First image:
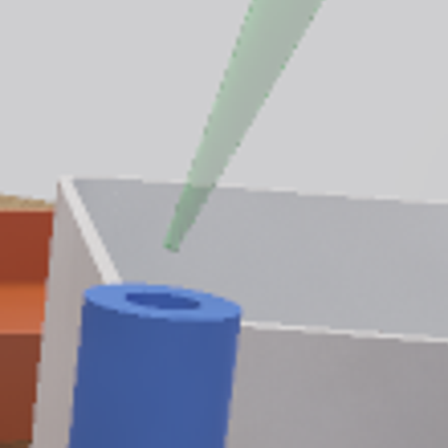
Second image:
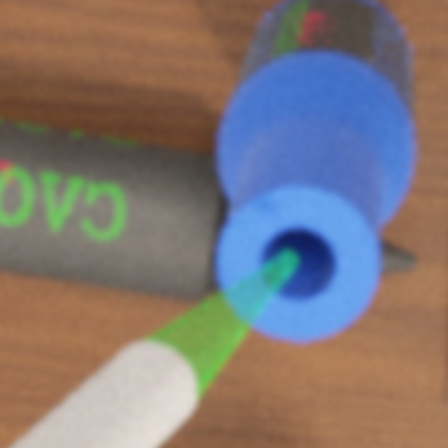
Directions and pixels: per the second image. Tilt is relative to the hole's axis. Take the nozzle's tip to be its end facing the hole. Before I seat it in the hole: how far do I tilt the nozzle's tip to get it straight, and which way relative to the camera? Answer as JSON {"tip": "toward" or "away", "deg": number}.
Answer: {"tip": "away", "deg": 8}

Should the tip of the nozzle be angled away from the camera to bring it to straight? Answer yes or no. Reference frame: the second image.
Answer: yes

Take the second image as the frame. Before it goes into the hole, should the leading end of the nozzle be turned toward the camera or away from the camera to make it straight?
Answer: away

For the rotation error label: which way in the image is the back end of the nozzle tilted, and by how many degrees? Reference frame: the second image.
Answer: Left, 17°

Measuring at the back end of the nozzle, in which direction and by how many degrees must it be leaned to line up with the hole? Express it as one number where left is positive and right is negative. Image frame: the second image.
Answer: -17°

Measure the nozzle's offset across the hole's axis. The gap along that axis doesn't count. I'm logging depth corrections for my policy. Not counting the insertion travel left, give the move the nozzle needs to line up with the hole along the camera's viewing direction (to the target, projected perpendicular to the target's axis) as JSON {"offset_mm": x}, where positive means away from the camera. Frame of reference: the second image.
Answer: {"offset_mm": 2}

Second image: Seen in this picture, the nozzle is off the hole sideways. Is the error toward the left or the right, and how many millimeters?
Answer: Toward the left, 1 mm

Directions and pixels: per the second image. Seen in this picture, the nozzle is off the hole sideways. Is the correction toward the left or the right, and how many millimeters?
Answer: Toward the right, 1 mm
